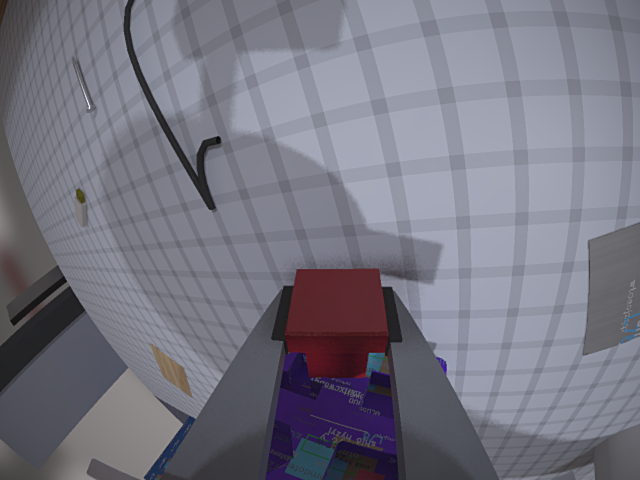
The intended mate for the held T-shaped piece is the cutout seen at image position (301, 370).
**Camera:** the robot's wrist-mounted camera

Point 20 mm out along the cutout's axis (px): (298, 348)
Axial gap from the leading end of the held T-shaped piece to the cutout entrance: 17.0 mm
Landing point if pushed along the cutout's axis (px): (337, 373)
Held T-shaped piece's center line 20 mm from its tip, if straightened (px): (338, 328)
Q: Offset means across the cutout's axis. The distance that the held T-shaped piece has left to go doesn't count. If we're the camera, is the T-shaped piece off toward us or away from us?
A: toward us
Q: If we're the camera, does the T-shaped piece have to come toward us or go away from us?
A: away from us
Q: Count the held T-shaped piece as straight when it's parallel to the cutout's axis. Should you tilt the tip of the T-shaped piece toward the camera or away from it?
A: toward
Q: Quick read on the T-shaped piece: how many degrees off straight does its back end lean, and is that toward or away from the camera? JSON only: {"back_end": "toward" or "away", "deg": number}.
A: {"back_end": "toward", "deg": 3}
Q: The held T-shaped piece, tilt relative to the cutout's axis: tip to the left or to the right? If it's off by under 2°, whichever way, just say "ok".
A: ok
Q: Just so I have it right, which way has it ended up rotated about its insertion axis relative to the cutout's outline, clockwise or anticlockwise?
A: Anticlockwise
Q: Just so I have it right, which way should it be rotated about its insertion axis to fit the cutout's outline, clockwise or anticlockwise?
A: Clockwise
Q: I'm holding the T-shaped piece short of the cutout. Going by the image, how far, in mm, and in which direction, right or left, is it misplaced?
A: 19.1 mm, right
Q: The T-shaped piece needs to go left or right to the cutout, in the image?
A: Left
